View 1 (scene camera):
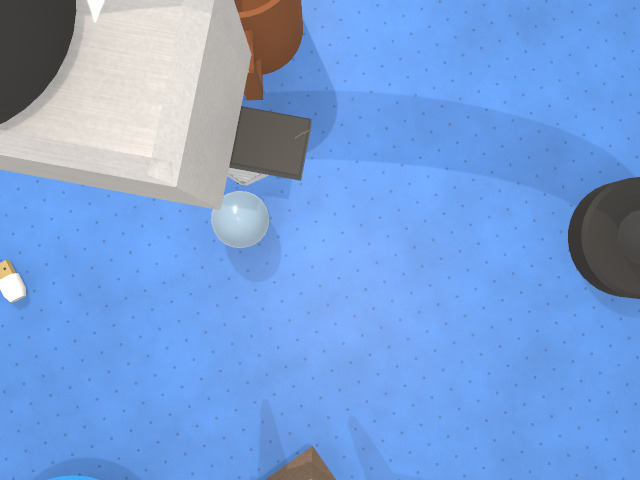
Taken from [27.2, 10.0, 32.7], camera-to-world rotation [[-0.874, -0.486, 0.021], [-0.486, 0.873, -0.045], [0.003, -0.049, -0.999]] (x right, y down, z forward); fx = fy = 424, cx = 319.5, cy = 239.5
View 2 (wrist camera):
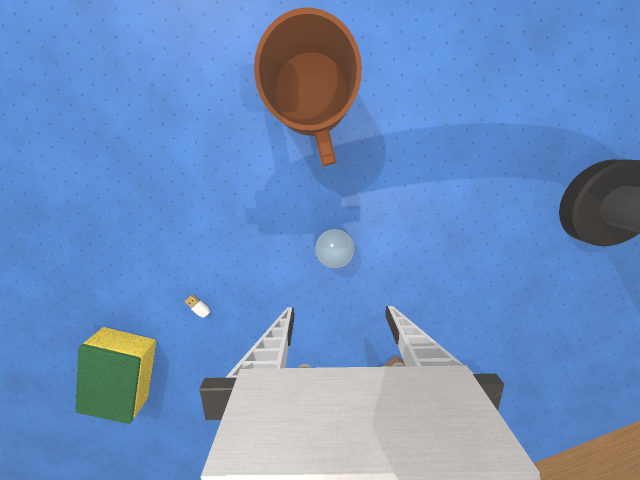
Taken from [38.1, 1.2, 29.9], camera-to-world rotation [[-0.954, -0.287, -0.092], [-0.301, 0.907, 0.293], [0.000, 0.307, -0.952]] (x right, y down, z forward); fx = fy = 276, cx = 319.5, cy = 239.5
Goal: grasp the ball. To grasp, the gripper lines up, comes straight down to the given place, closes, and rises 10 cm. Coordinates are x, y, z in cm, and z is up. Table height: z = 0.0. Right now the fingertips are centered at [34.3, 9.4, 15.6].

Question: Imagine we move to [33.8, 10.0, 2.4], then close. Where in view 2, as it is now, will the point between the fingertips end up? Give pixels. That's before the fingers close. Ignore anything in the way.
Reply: [333, 248]

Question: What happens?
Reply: It's held firmly, and lifts cleanly.

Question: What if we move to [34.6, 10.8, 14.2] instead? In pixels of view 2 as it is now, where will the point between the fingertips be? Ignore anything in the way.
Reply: [327, 315]

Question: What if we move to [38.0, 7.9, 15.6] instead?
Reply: [286, 271]
